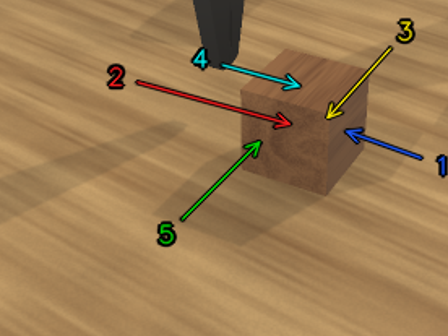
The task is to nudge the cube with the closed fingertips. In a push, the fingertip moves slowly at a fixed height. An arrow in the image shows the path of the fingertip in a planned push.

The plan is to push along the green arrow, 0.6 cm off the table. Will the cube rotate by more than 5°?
Yes.
